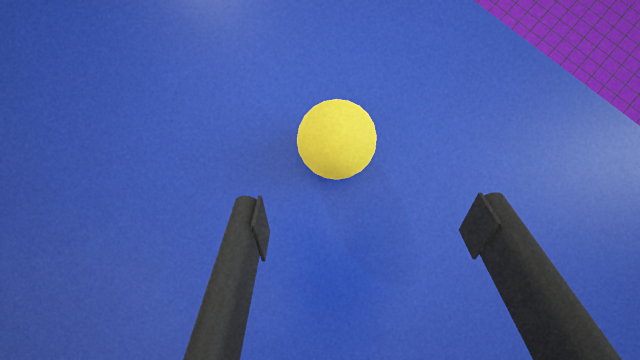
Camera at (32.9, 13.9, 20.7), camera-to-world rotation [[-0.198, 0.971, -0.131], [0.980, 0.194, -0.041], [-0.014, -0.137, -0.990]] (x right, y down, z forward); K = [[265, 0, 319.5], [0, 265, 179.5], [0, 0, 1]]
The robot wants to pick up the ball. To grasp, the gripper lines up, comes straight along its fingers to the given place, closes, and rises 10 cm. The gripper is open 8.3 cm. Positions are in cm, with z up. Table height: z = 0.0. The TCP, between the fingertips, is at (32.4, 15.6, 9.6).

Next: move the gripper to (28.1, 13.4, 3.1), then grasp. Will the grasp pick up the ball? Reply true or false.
true

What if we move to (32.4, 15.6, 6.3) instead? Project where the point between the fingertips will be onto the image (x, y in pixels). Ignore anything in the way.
(356, 214)

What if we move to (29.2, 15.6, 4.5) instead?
(362, 163)
